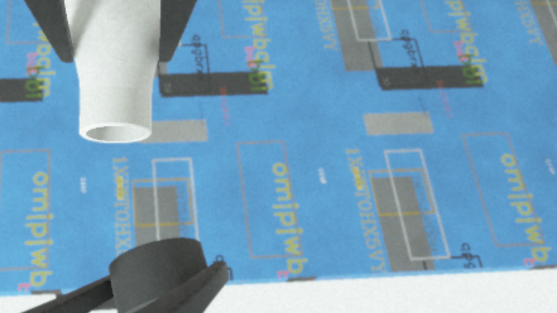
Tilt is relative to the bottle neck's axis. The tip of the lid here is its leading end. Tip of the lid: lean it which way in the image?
Right
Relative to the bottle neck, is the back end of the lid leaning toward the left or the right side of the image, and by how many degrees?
Toward the right side, 13 degrees
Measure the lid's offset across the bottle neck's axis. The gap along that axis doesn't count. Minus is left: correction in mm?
-10 mm
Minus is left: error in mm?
10 mm
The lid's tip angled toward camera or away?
away
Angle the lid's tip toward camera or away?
toward
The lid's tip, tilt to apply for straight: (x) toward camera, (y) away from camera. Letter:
x
